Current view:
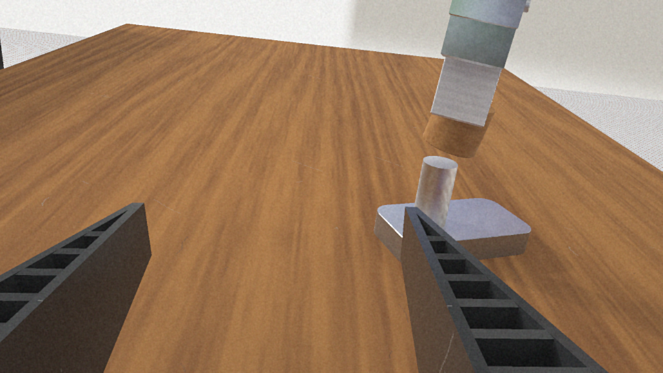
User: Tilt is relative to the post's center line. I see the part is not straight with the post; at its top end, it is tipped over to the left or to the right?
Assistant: It is tipped to the right.

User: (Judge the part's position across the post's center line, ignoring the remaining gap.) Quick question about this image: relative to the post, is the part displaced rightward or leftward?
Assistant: It's displaced rightward.

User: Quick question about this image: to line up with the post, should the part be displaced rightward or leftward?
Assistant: It should be displaced leftward.
